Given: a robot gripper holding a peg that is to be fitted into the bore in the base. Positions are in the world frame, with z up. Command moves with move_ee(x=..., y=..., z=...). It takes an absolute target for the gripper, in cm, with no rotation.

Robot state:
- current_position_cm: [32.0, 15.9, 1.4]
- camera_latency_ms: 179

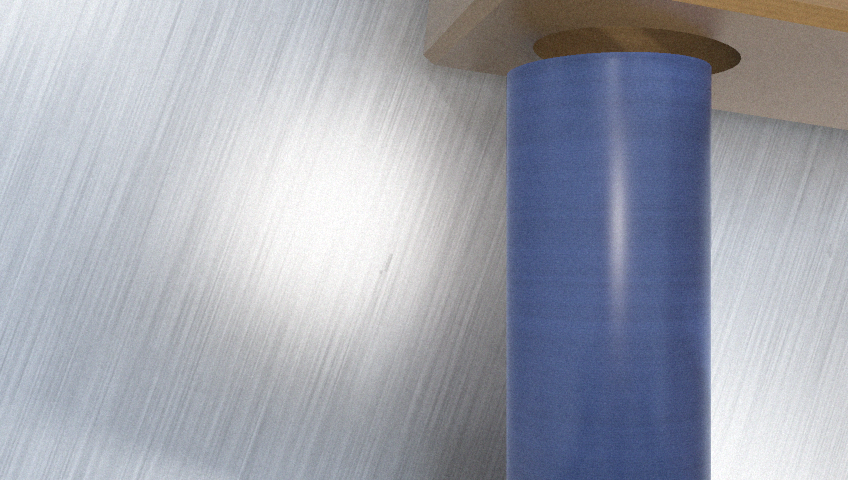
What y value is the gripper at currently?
15.9
